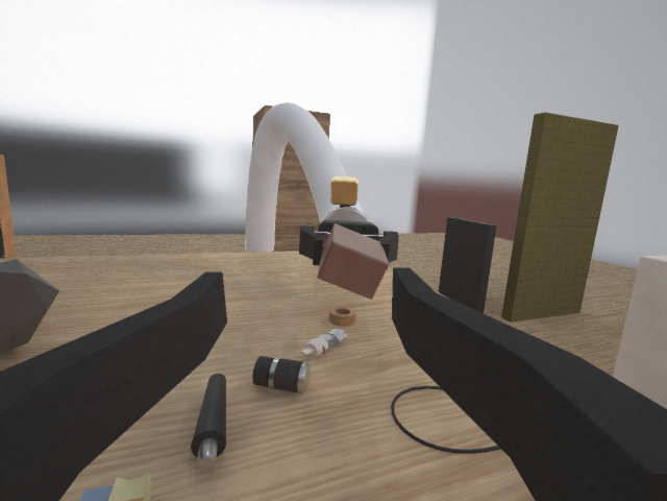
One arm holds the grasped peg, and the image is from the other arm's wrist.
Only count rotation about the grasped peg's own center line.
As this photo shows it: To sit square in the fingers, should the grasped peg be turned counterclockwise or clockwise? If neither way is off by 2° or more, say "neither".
Counterclockwise
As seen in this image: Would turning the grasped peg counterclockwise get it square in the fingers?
Yes
